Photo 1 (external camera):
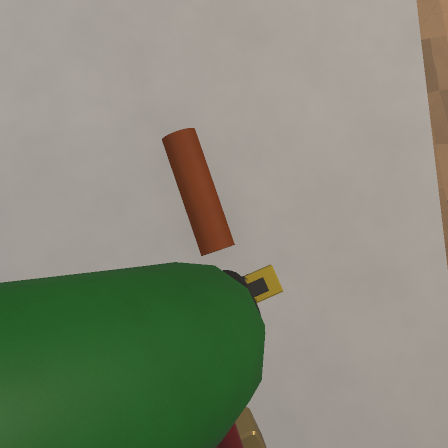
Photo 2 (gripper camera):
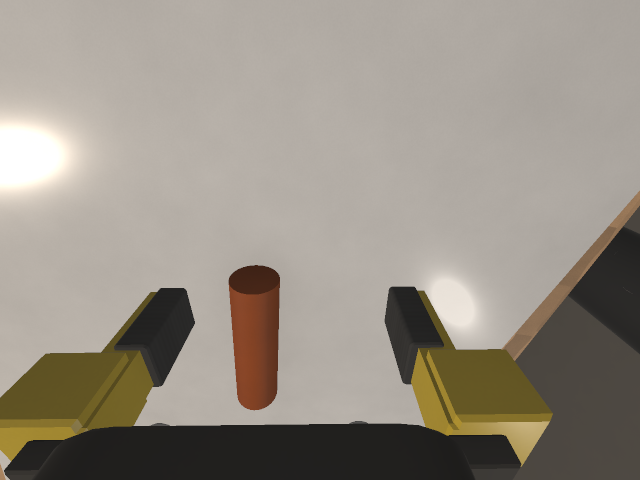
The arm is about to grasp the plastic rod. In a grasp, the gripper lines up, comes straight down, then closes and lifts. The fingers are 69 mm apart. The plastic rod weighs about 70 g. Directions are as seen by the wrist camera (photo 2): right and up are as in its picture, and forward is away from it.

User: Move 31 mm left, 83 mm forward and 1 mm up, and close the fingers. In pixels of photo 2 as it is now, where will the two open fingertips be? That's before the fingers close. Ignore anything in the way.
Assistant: (200, 274) and (307, 274)

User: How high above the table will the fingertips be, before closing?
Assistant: 6 mm

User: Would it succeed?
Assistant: Yes.

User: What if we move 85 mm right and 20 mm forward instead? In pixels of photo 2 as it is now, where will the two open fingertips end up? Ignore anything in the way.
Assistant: (412, 295) and (574, 294)

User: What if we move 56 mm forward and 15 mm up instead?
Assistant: (237, 255) and (362, 254)

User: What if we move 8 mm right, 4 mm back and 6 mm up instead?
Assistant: (210, 291) and (412, 290)

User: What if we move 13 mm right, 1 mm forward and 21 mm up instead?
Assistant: (229, 245) and (422, 245)

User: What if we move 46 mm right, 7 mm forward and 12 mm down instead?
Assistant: (322, 334) and (503, 333)

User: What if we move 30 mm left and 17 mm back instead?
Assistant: (64, 319) and (299, 317)

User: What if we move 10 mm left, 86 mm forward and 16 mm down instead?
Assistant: (235, 300) and (340, 299)
